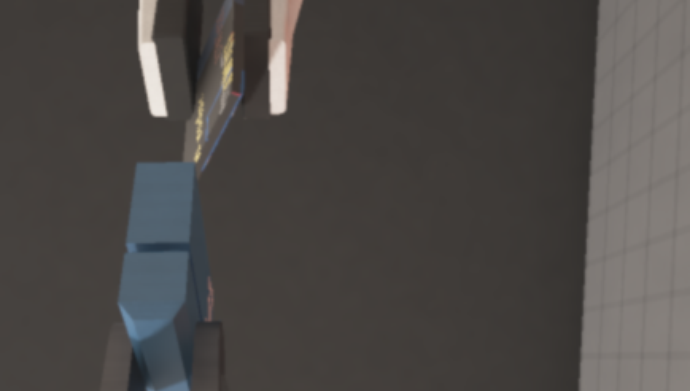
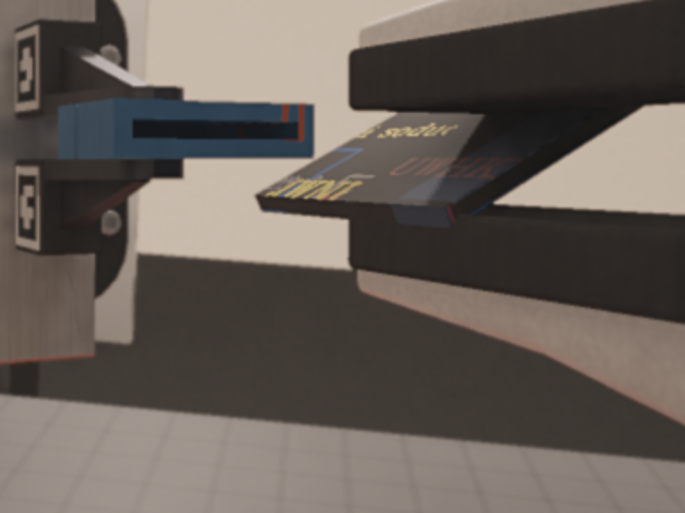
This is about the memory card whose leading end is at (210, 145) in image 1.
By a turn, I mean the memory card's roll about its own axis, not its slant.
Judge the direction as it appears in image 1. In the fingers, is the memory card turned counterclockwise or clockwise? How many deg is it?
Clockwise, 26 deg
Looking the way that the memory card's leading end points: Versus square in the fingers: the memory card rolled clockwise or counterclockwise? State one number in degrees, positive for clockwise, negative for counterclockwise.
-26
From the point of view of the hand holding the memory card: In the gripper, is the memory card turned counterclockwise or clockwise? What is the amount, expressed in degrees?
Counterclockwise, 26 deg
